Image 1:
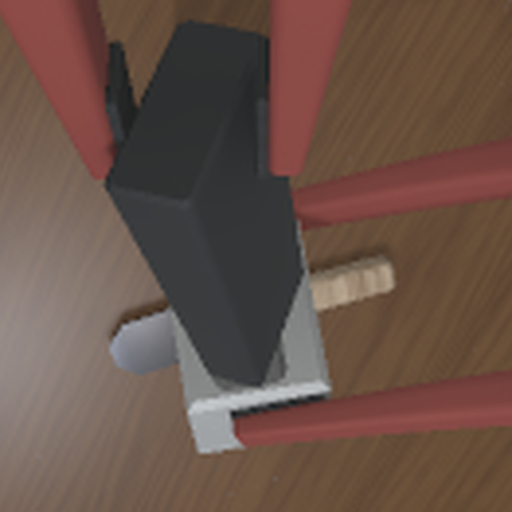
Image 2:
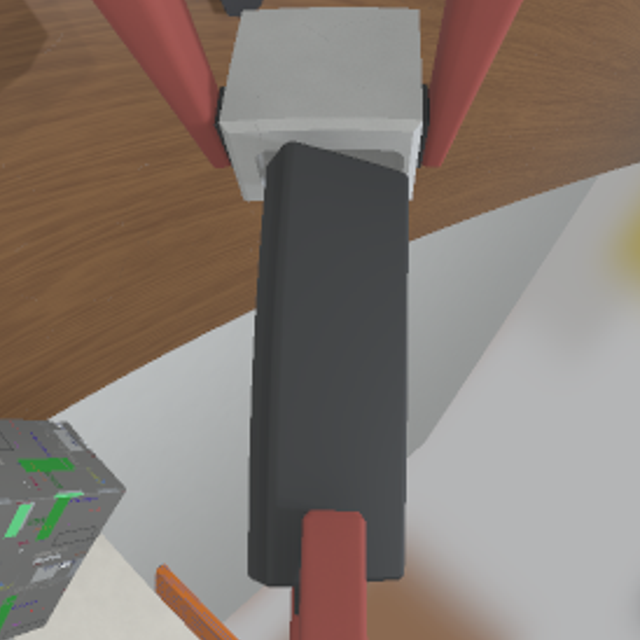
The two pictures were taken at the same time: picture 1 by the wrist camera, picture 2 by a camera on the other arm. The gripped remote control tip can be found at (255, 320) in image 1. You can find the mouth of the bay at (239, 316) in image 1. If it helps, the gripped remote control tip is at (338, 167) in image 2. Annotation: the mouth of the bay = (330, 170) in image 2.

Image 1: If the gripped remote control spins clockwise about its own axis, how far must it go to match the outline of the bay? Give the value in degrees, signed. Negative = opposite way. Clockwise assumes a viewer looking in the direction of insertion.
-29
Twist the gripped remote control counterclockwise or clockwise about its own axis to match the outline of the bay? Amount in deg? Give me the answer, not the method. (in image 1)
Counterclockwise, 29°
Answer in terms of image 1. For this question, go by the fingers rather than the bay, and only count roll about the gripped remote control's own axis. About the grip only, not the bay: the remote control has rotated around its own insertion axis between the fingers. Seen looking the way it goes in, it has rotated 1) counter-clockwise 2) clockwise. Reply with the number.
2
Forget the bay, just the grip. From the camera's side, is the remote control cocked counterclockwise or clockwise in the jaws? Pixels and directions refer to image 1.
clockwise
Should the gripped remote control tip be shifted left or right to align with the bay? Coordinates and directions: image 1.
Left
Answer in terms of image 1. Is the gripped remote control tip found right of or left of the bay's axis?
Right
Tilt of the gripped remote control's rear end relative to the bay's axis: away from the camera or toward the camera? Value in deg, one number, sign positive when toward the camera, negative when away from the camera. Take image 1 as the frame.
1
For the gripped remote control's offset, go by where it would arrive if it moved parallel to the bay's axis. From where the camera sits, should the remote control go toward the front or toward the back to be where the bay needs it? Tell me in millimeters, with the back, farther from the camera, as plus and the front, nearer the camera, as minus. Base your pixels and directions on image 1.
+1.9 mm
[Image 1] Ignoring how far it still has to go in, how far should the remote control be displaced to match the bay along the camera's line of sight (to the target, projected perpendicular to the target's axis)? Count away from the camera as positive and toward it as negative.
+1.9 mm
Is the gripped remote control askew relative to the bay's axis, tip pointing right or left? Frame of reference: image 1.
Right
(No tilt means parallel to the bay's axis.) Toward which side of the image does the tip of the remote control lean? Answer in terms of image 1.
Right
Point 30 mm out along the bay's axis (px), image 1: (236, 272)
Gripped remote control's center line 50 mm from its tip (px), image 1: (230, 243)
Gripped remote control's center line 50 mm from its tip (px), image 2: (331, 345)
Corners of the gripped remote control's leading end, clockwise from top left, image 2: (289, 140), (406, 173), (380, 192), (269, 164)
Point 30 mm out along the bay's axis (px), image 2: (325, 264)
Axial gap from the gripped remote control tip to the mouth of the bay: 1.9 mm
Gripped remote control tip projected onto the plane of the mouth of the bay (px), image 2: (338, 162)
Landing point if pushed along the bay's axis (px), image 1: (255, 322)
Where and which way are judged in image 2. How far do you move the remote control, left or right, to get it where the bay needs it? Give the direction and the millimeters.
2.1 mm left
